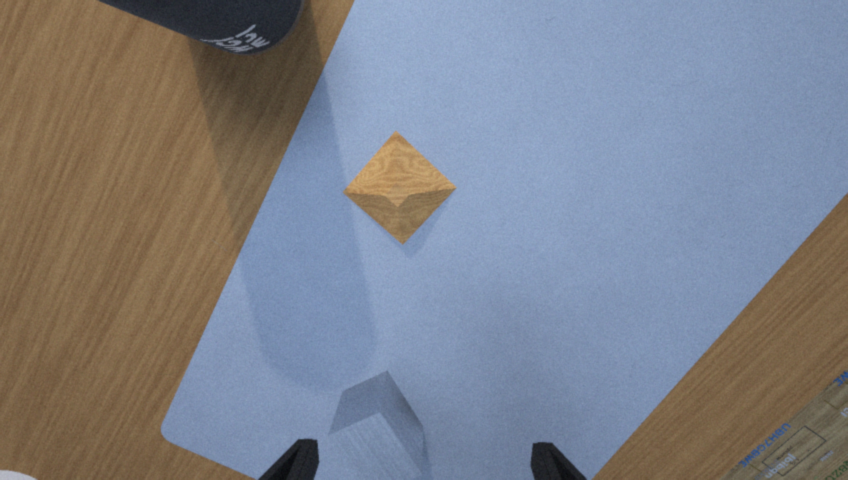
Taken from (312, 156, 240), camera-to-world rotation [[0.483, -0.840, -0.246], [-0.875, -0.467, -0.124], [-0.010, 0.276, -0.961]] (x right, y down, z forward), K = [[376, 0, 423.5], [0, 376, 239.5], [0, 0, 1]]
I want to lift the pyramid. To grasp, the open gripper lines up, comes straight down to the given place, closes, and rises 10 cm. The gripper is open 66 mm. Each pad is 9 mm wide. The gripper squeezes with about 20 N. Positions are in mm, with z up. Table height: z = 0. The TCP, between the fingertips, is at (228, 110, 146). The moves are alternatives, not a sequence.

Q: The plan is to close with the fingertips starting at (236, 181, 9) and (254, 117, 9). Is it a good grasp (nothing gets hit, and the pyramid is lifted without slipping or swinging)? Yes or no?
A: No

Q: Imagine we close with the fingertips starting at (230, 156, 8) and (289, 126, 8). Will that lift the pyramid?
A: No.
